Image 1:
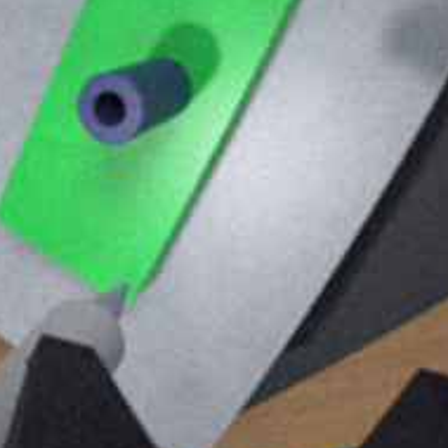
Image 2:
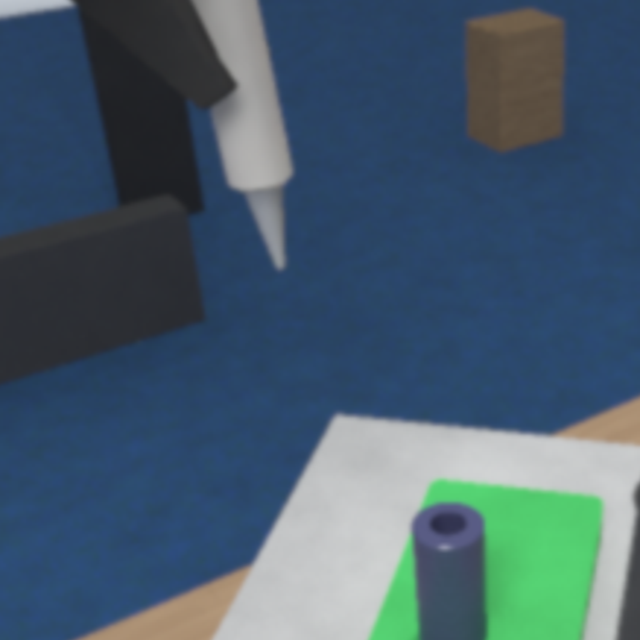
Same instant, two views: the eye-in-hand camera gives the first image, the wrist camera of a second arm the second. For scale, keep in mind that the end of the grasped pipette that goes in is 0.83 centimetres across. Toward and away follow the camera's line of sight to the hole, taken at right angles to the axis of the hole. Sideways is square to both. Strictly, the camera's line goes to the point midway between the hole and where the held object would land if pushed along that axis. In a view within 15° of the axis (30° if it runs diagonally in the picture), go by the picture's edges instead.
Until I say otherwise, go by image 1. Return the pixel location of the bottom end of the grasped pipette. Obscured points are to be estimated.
(124, 285)
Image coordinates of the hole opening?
(109, 108)
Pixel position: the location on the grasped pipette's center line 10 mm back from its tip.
(105, 311)
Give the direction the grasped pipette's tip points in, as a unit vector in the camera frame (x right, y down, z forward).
[0.41, -0.25, 0.88]
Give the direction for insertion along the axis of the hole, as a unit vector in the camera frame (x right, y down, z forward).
[0.49, -0.19, 0.85]
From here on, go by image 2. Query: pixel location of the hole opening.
(448, 523)
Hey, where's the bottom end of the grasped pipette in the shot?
(280, 266)
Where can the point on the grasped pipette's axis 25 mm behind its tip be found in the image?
(255, 152)
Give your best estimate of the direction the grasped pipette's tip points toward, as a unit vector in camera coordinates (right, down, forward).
[0.10, 0.83, 0.55]
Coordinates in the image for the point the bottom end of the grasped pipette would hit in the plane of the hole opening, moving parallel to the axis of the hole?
(310, 500)
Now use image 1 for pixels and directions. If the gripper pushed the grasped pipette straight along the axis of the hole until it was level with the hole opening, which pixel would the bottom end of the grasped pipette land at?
(228, 193)
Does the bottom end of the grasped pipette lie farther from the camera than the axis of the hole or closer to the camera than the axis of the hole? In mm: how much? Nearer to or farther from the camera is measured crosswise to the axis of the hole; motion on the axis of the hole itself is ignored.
16 mm closer
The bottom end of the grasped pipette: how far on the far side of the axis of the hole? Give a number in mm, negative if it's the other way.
-16
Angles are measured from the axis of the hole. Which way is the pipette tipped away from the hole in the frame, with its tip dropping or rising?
rising
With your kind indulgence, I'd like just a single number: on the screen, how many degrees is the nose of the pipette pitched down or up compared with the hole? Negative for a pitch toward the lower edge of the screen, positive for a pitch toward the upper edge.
+5°
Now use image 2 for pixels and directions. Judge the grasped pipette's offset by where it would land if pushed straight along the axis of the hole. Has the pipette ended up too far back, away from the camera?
Yes
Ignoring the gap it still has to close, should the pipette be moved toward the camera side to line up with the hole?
Yes
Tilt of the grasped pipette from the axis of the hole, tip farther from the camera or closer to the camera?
closer
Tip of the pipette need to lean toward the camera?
No
